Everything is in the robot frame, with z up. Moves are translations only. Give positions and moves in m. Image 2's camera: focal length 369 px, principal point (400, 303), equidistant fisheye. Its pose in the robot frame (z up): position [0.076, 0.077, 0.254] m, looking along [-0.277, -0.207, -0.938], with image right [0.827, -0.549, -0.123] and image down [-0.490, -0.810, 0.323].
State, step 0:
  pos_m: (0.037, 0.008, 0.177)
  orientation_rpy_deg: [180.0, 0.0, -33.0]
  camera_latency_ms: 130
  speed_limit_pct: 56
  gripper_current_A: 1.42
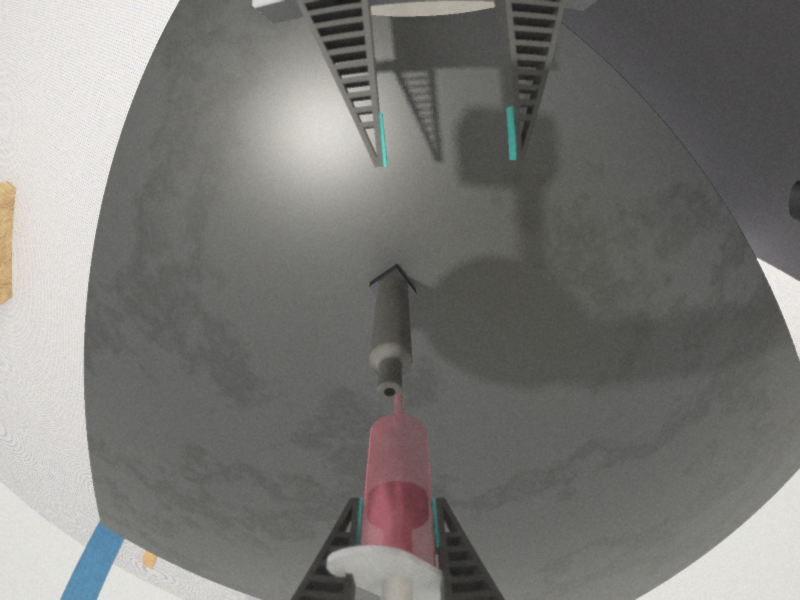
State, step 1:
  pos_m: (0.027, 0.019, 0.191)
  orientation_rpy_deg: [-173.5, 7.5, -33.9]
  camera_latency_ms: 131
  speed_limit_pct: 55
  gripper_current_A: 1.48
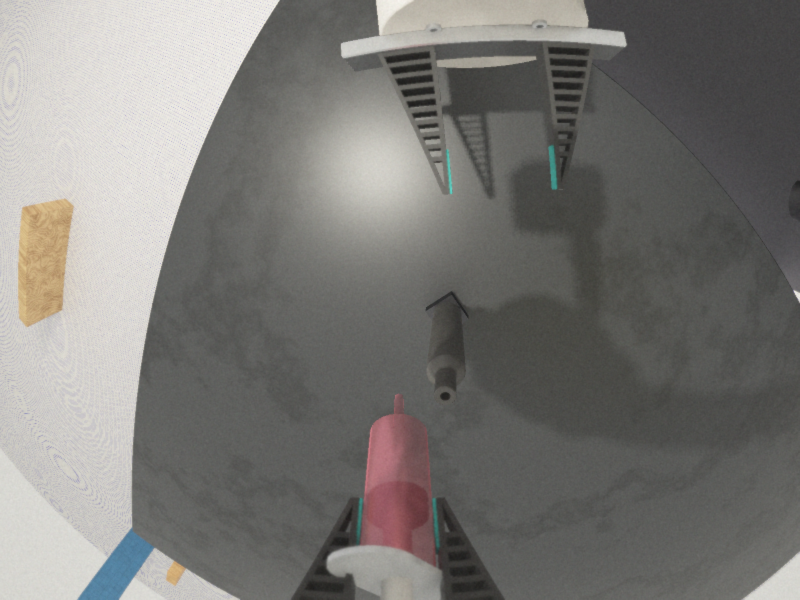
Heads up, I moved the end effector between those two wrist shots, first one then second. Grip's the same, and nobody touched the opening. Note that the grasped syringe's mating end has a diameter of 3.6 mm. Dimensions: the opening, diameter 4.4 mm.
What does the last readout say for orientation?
[-173.5, 7.5, -33.9]
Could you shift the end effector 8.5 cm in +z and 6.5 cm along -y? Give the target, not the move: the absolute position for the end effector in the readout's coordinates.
(0.027, -0.046, 0.276)
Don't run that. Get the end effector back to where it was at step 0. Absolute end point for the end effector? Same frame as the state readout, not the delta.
(0.037, 0.008, 0.177)
